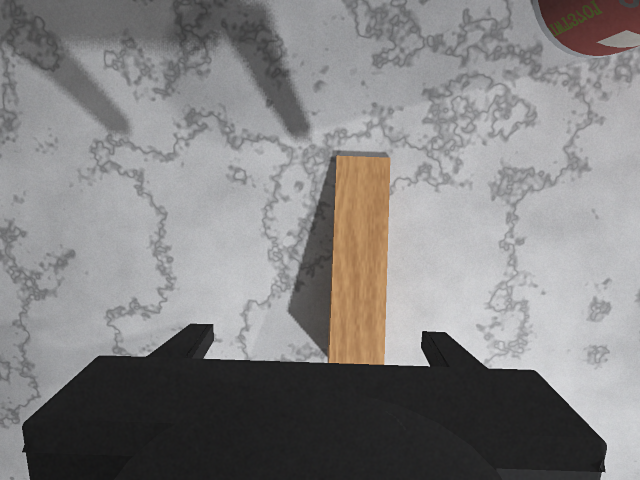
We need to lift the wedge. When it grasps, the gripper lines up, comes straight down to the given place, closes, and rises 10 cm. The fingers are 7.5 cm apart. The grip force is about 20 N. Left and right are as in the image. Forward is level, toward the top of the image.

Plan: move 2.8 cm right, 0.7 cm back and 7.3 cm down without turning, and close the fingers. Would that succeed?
Yes.

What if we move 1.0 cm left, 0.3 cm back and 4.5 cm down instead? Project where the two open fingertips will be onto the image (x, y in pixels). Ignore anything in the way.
[219, 294] and [376, 300]

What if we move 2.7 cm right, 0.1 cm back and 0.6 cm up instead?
[285, 343] and [501, 350]
